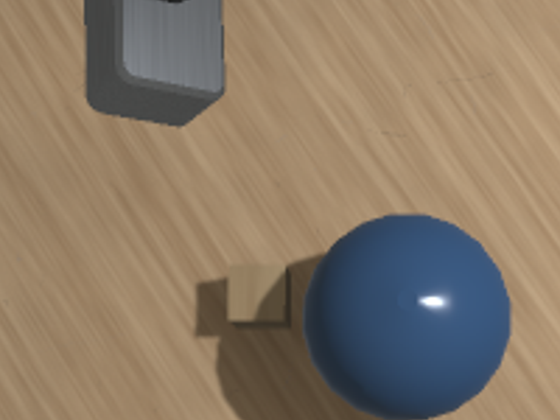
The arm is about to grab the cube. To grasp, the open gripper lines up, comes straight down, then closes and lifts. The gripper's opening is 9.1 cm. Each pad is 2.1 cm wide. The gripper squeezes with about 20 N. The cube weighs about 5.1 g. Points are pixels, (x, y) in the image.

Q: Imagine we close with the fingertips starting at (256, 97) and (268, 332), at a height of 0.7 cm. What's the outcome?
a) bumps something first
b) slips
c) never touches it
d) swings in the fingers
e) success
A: e
